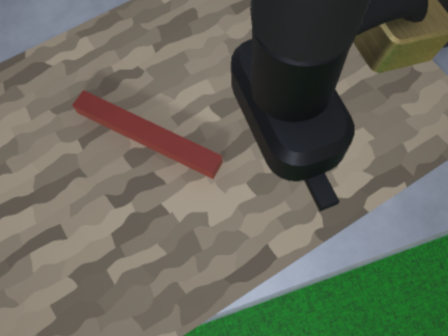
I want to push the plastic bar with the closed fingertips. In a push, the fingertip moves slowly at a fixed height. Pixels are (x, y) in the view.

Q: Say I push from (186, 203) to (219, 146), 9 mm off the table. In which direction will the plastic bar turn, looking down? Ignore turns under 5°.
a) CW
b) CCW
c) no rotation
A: b
